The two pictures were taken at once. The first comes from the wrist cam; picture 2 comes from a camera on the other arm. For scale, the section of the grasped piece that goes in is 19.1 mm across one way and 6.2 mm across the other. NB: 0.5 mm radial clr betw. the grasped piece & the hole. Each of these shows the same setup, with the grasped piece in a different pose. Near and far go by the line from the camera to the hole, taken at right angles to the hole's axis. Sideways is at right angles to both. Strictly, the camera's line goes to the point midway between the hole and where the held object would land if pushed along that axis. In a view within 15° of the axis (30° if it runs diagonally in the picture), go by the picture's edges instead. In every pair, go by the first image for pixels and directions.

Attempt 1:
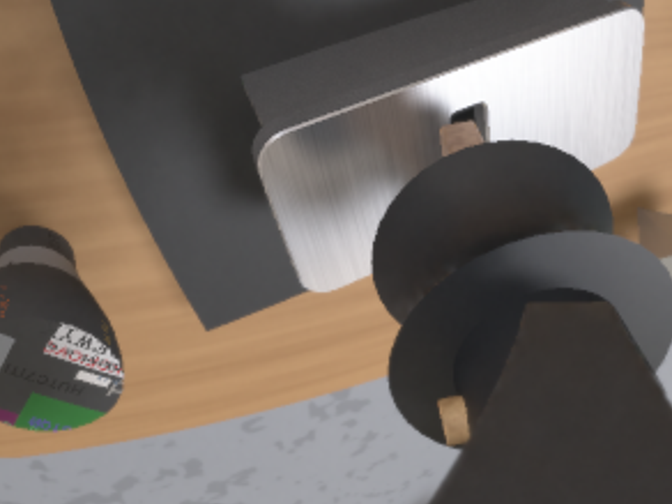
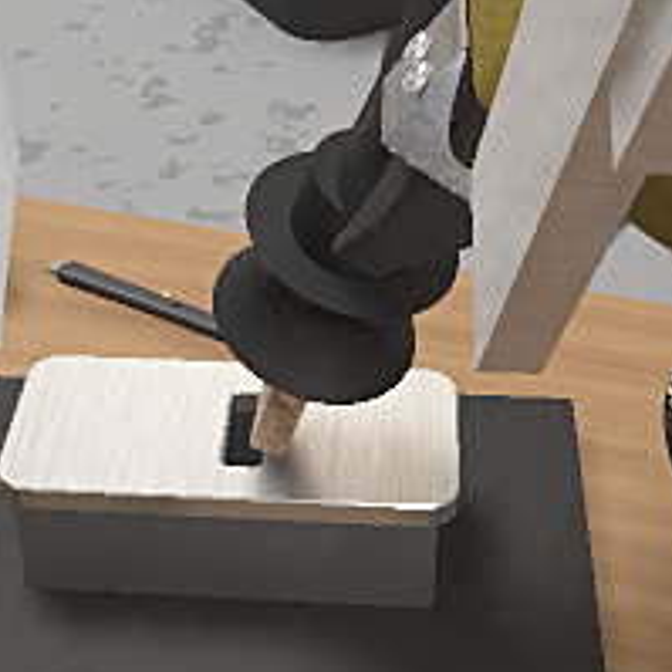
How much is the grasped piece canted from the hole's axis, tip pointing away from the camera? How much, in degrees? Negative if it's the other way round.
17

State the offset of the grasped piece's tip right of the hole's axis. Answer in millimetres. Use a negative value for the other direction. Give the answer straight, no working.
-3.4

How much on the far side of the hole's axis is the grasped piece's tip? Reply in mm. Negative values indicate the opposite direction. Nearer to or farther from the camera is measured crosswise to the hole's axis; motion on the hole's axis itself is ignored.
-4.3

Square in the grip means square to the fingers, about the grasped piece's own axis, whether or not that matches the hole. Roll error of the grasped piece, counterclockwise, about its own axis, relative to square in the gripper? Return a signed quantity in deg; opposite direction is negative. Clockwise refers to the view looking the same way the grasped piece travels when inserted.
-2

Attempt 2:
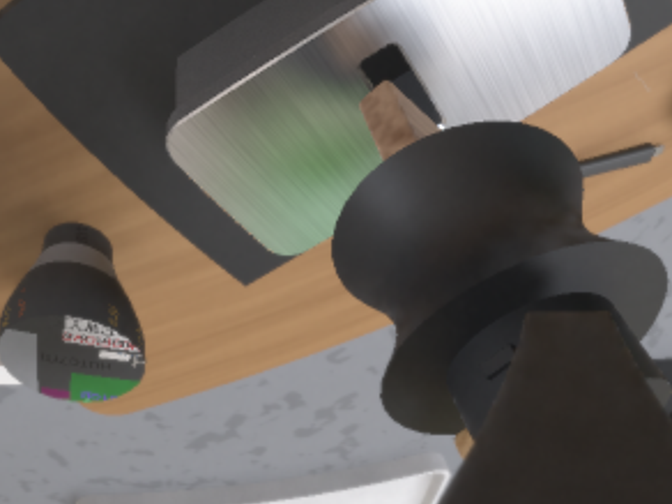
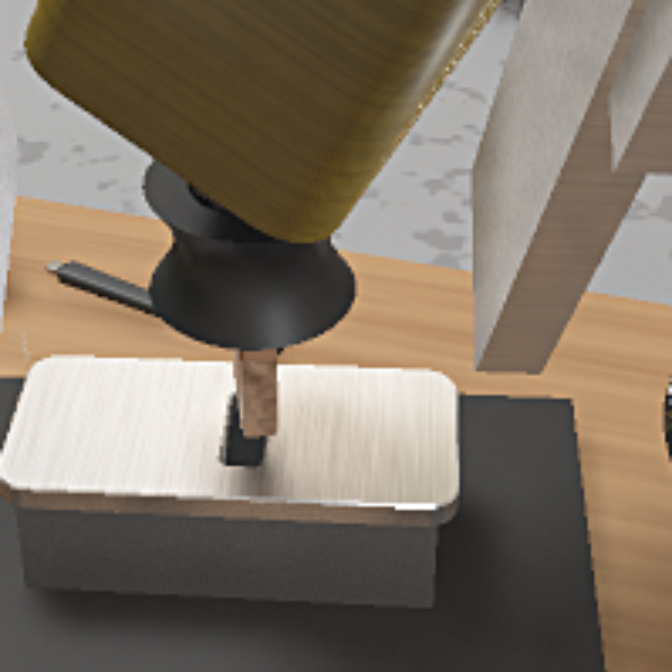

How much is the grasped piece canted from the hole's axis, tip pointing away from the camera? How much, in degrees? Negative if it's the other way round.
0

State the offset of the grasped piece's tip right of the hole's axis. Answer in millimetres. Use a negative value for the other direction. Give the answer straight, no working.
-1.5

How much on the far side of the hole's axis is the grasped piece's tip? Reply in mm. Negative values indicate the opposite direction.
1.2

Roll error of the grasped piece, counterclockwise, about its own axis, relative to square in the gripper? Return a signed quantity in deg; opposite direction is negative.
31

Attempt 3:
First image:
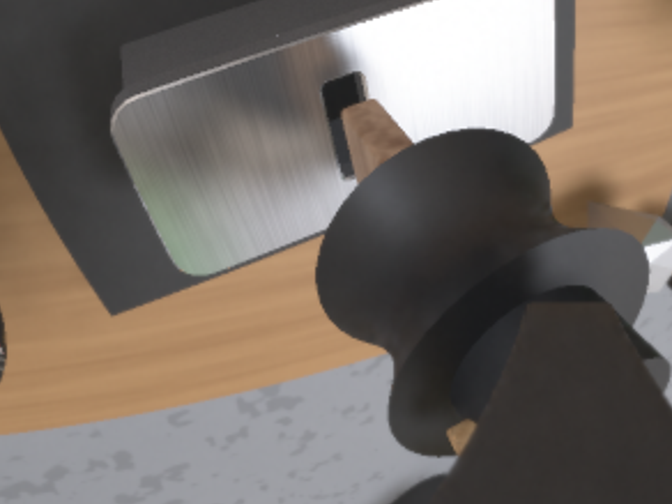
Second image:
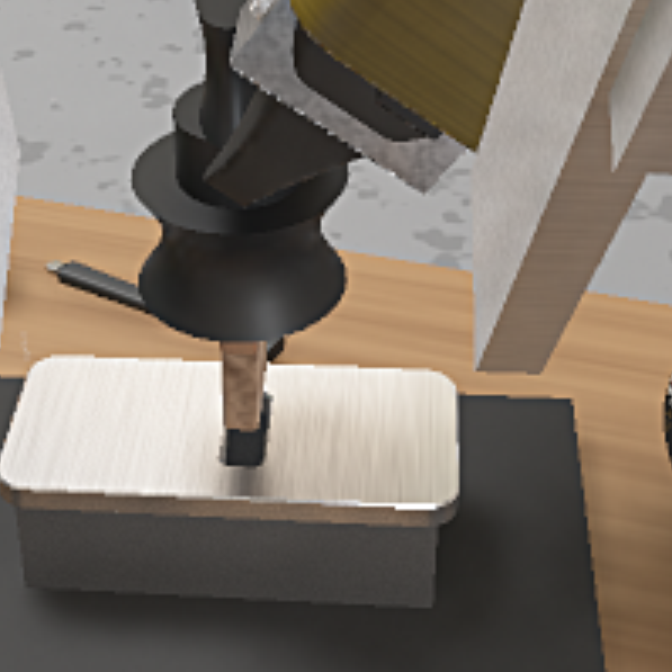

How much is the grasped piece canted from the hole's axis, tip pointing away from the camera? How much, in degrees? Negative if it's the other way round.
0

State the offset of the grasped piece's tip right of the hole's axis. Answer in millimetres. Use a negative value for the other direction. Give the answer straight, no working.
0.0

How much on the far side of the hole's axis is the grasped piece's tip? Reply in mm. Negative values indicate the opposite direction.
0.0

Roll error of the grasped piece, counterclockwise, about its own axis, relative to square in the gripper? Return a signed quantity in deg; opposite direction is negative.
0

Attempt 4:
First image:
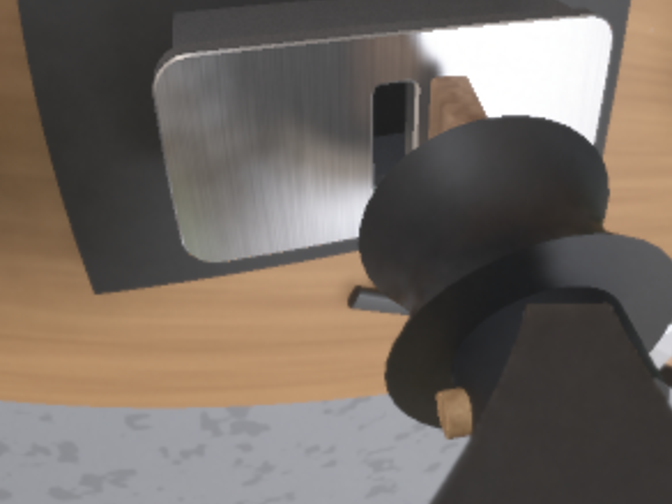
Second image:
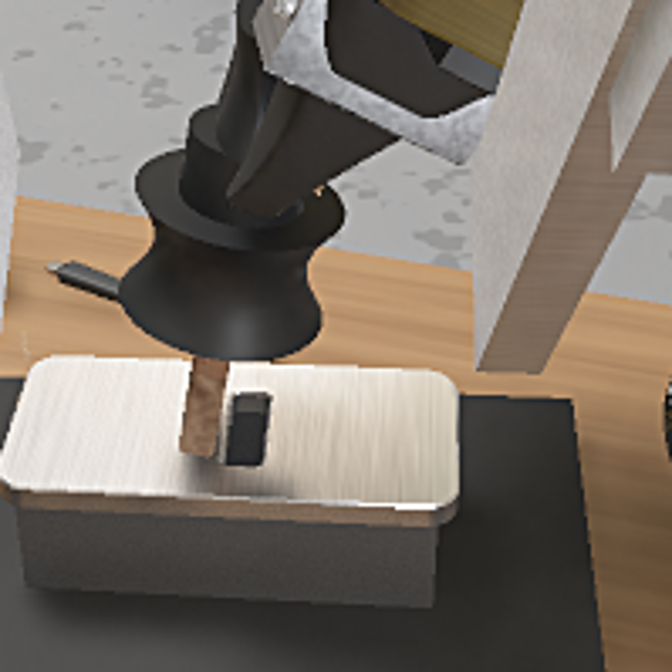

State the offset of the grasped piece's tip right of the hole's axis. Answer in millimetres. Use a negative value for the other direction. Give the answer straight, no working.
8.3

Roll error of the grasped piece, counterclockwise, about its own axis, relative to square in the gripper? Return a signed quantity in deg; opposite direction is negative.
-8

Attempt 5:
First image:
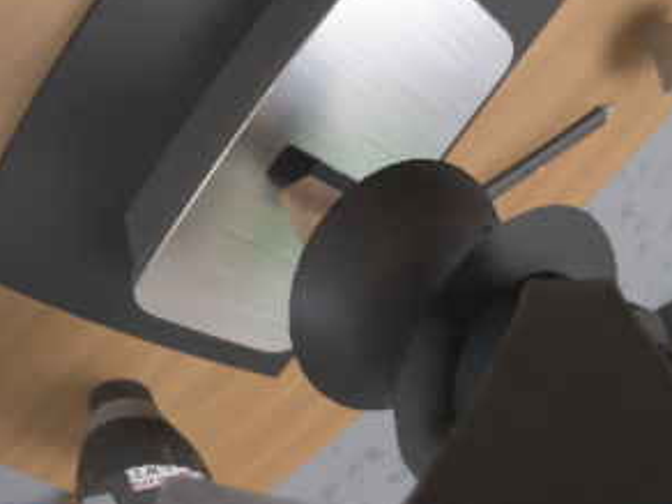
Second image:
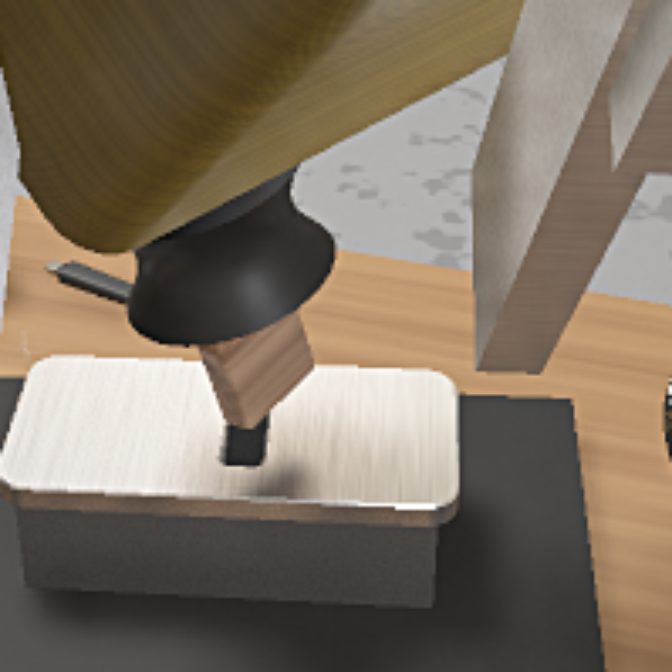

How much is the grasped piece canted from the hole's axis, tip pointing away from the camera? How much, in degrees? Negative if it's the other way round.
7

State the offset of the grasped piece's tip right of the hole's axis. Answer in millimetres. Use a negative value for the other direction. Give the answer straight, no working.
-5.5

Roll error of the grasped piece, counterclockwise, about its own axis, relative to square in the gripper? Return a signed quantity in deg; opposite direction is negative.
-2

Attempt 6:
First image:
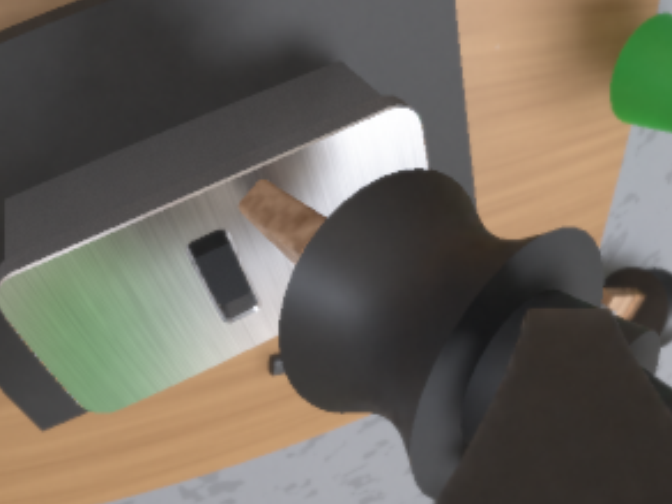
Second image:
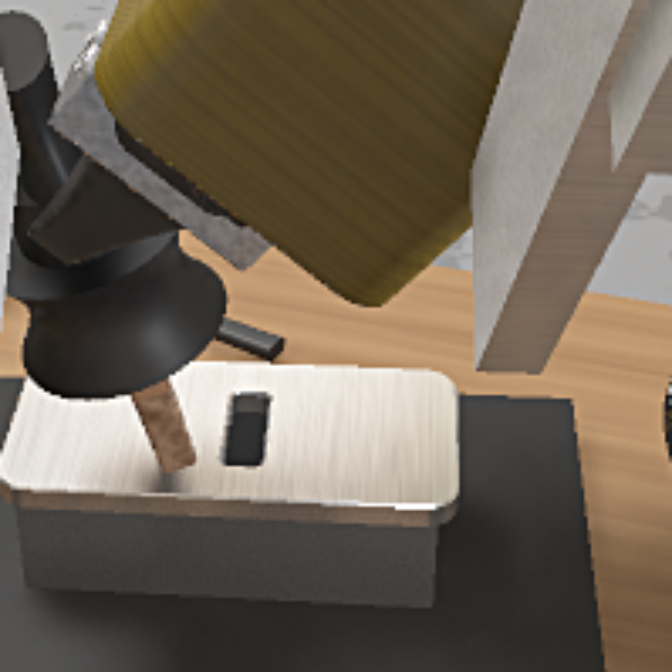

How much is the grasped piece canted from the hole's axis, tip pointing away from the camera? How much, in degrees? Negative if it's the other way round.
3

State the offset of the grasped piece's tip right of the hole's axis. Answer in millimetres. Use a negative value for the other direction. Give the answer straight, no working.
12.5

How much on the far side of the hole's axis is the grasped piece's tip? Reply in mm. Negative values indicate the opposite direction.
-10.7

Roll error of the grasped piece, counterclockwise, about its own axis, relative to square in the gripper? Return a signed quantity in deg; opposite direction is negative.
18
